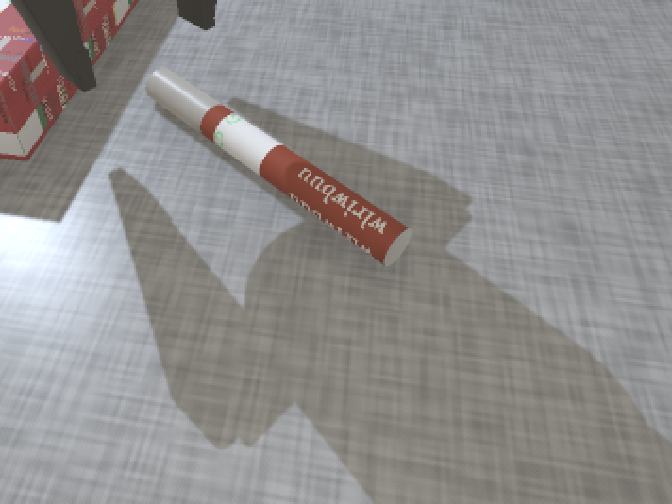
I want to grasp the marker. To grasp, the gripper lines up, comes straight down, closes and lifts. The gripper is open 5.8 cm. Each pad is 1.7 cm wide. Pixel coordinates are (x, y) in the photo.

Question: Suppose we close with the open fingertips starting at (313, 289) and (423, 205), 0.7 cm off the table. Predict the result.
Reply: It's held firmly, and lifts cleanly.
